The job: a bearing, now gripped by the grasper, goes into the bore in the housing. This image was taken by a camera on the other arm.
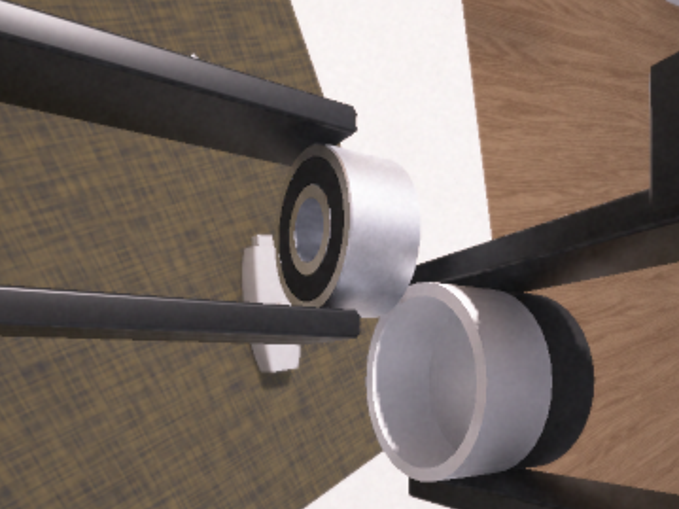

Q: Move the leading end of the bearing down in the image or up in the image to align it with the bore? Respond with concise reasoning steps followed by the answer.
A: Leading end at (374, 240), bore at (418, 382)
Gap along the axis ≈ 0.2 mm
Pushed straight in, it lands at (375, 240)
Its miss has a component of 137.9 px up in the image
Scale that way ≈ 6.04 px/mm
Offset = 137.9 / 6.04 = 22.8 mm
So: down
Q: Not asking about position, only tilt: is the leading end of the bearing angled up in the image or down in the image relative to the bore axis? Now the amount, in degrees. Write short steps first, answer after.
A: Leading end at (374, 240)
10 mm back along its center line: (322, 232)
If it were straight, that would be at (322, 232)
The difference has a component of 0.3 px down in the image
At about 6.24 px/mm, that's 0.3 / 6.24 = 0.0 mm
Its back end leans asin(0.0 / 10) = 0° that way
So: 0°
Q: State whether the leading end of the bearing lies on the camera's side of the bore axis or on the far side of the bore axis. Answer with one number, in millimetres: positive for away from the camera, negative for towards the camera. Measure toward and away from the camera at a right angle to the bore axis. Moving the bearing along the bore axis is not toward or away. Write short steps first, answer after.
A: Leading end at (374, 240), bore at (418, 382)
Gap along the axis ≈ 0.2 mm
Pushed straight in, it lands at (375, 240)
Its miss has a component of 52.8 px away from the camera
Scale that way ≈ 3.39 px/mm
Offset = 52.8 / 3.39 = 15.6 mm
So: 15.6
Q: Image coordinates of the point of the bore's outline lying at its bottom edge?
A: (412, 465)
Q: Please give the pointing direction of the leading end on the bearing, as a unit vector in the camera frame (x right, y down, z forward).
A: [0.79, -0.02, 0.62]
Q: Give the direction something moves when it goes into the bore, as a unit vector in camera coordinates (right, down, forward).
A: [0.79, -0.02, 0.62]
